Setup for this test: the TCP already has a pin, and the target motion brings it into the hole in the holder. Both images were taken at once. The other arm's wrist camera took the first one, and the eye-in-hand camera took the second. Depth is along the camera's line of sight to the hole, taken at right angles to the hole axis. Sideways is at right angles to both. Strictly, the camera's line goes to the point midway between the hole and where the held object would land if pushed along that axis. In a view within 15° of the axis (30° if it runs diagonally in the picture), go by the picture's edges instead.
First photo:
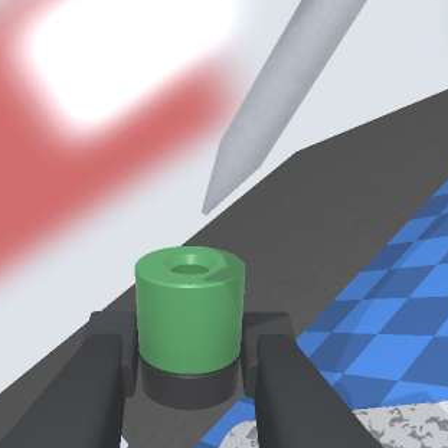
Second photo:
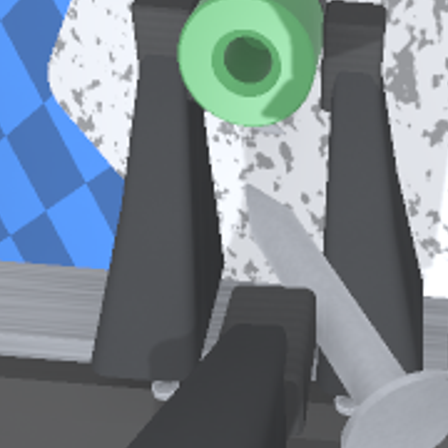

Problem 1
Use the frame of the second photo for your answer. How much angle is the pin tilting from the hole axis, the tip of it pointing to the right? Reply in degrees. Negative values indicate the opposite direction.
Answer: -30
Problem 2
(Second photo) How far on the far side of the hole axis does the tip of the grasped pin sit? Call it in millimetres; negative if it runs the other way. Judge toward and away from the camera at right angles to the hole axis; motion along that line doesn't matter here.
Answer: 10.6
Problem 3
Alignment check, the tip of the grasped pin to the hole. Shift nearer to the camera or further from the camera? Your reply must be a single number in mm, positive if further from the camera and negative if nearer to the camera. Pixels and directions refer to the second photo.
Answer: -10.6
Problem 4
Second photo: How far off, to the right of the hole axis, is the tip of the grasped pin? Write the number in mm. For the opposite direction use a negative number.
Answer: 5.6
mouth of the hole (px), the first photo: [189, 263]
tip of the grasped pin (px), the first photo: [204, 213]
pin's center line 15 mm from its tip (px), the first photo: [268, 107]
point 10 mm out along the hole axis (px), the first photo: [190, 202]
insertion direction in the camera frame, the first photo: [0.00, 0.87, 0.49]
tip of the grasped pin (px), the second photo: [247, 186]
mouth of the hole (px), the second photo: [246, 64]
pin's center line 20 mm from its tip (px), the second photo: [309, 281]
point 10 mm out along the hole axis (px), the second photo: [233, 93]
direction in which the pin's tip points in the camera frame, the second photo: [-0.45, -0.63, 0.64]
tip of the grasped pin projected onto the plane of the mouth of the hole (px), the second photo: [260, 146]
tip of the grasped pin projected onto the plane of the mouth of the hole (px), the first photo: [202, 293]
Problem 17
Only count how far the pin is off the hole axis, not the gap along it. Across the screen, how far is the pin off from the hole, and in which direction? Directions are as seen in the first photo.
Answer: 2.0 mm to the right
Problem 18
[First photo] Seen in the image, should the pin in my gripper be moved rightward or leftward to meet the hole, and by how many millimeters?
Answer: Leftward, 2.0 mm
